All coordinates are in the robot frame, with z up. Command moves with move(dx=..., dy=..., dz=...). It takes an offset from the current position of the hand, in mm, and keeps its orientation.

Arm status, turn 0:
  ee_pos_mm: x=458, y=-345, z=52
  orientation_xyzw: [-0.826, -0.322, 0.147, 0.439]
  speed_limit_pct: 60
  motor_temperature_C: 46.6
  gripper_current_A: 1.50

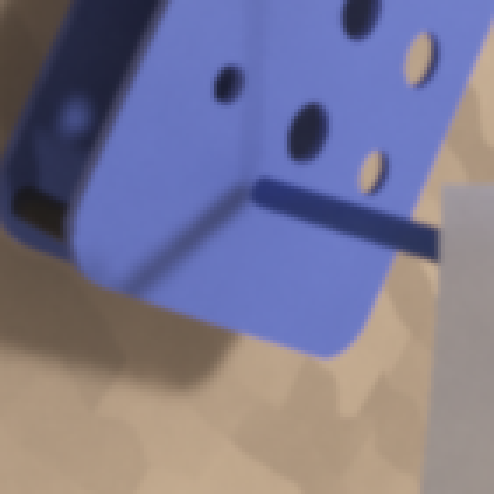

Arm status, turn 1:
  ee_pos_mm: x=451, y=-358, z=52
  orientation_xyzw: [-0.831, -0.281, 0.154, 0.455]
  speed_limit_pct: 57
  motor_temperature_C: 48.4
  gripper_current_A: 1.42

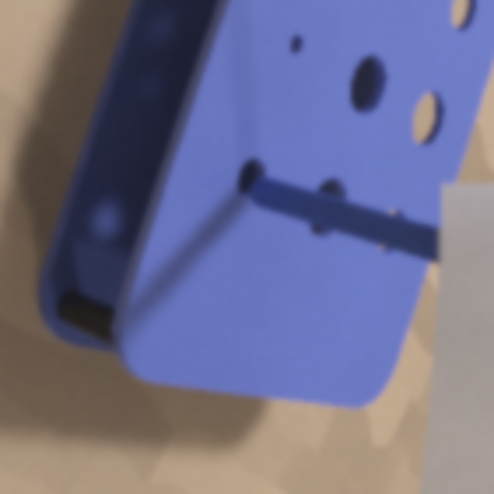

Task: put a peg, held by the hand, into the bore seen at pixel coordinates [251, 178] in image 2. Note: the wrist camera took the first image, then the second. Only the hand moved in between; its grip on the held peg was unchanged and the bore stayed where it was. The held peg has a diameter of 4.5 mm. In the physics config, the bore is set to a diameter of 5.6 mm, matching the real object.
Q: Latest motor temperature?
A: 48.4 C
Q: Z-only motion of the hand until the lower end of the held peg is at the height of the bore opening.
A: move(dx=0, dy=0, dz=-2)
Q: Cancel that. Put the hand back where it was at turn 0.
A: move(dx=7, dy=13, dz=0)
